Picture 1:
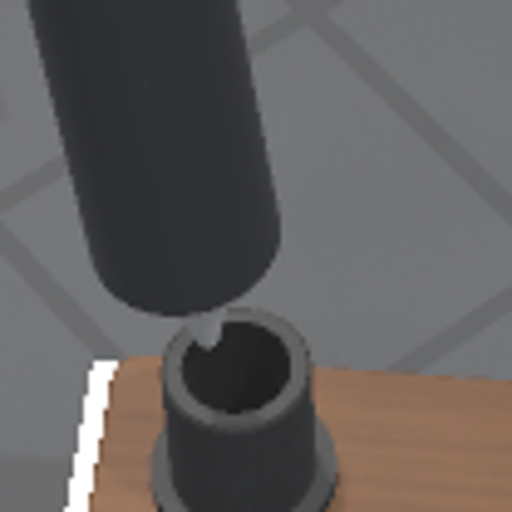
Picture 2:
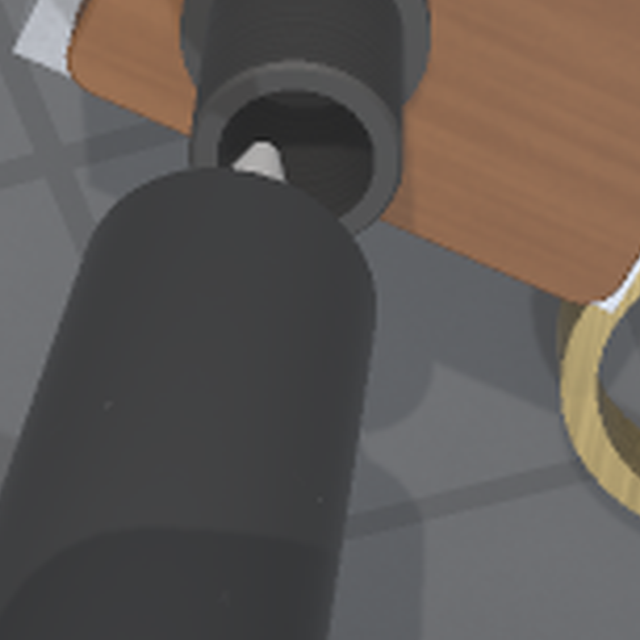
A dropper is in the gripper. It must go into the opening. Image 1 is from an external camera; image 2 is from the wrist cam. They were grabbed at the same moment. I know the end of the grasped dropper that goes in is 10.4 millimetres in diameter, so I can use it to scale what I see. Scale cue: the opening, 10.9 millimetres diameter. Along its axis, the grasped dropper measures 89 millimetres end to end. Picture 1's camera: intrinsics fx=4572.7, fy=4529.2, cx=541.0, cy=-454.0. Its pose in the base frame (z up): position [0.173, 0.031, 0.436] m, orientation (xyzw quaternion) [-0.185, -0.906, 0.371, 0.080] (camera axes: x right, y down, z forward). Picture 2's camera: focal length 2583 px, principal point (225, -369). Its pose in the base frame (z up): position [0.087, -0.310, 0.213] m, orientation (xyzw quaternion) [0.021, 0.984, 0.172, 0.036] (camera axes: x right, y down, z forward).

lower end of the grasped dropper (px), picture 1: (208, 339)
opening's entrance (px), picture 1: (236, 367)
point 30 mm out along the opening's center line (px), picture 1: (223, 184)
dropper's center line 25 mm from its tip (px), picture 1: (174, 189)
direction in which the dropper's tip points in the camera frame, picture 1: [0.07, 0.69, 0.72]
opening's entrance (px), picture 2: (295, 159)
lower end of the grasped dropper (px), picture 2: (263, 155)
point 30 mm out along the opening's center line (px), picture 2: (275, 436)
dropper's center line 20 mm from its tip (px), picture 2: (220, 325)
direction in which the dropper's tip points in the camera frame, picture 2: [0.14, -0.32, 0.94]
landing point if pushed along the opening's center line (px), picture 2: (265, 132)
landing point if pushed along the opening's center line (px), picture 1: (209, 356)

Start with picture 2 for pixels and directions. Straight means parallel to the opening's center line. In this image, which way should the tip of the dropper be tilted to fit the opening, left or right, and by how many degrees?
Left, 5 degrees

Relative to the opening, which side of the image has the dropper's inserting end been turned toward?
Right

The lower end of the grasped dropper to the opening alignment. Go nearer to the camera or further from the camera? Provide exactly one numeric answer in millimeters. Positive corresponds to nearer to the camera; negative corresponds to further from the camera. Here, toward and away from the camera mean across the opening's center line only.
-1.9

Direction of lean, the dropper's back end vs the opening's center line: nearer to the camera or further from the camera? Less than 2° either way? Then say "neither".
neither

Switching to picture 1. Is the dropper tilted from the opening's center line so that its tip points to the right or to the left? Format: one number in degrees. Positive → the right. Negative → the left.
5

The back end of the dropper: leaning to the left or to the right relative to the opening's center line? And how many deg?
5° left

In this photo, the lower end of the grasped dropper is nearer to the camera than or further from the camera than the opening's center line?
further

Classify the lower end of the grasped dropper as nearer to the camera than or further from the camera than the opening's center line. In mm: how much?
1.5 mm further
